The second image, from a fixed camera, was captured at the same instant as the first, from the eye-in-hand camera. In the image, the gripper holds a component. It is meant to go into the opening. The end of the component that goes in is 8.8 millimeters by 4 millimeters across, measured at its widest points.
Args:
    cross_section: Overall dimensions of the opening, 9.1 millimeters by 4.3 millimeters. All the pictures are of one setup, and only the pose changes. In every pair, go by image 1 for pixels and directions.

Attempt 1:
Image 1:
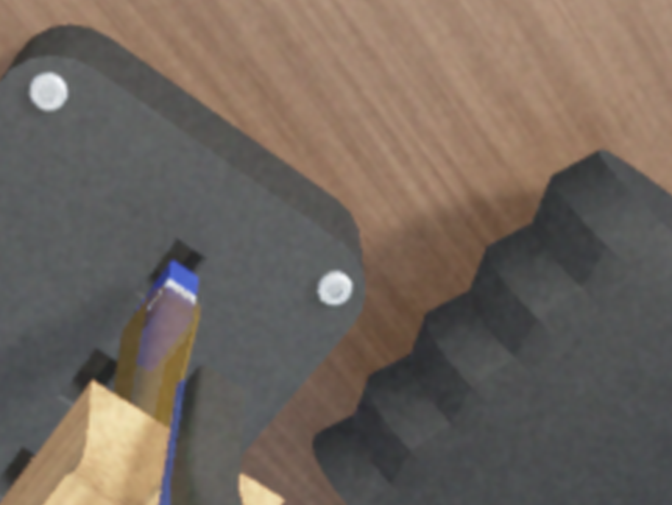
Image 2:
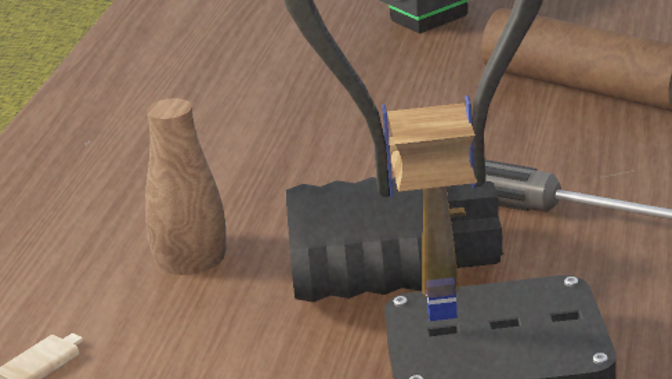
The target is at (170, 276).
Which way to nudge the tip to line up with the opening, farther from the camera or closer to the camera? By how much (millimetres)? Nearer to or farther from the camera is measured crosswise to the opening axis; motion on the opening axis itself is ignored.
0 mm

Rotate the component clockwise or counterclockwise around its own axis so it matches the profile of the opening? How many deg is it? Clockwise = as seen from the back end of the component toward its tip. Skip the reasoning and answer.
0.0 deg

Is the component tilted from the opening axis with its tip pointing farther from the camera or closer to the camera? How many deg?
Farther, 0.3 deg

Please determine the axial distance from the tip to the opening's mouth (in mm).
5 mm

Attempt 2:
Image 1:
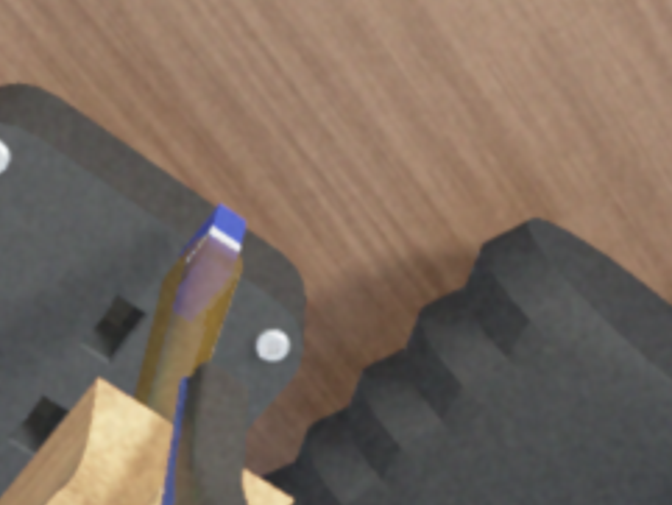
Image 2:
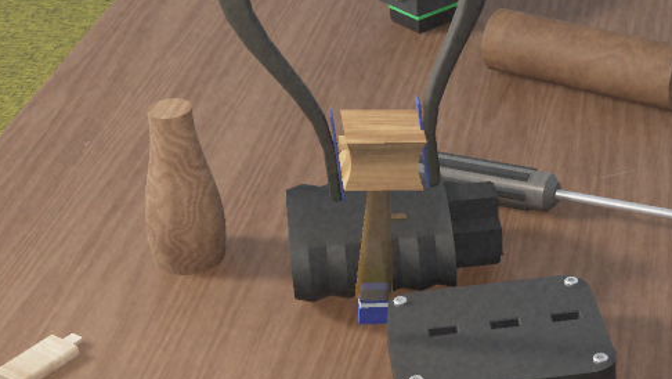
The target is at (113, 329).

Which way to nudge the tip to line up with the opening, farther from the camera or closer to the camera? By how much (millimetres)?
Farther, 20 mm

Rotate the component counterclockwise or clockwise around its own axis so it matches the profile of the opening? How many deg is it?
Clockwise, 0.4 deg

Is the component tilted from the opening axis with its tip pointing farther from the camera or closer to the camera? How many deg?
Closer, 6.0 deg

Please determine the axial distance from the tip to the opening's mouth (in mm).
6 mm

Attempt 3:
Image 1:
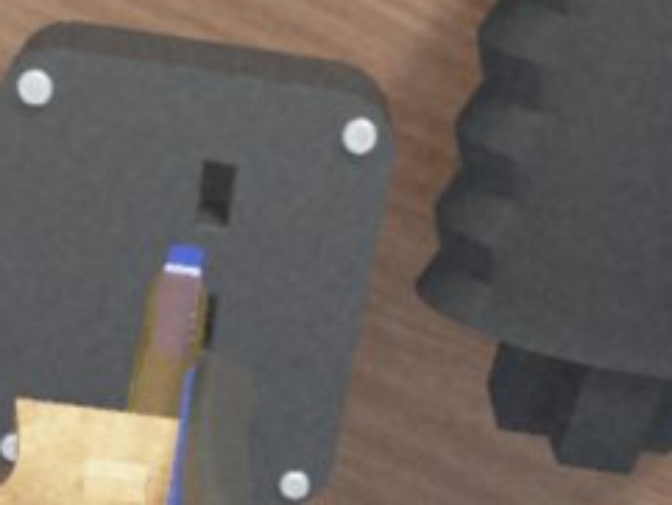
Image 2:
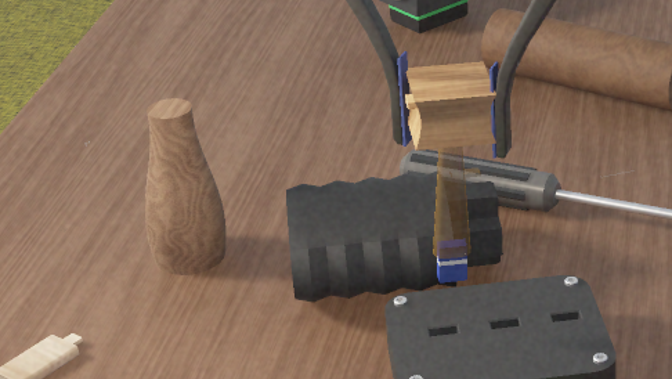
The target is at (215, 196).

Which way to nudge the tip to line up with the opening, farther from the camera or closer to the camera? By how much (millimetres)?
Closer, 3 mm

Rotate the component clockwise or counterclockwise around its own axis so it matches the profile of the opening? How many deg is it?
Clockwise, 1.4 deg

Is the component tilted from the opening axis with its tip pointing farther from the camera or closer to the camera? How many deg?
Closer, 1.8 deg

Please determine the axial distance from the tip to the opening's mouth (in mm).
21 mm
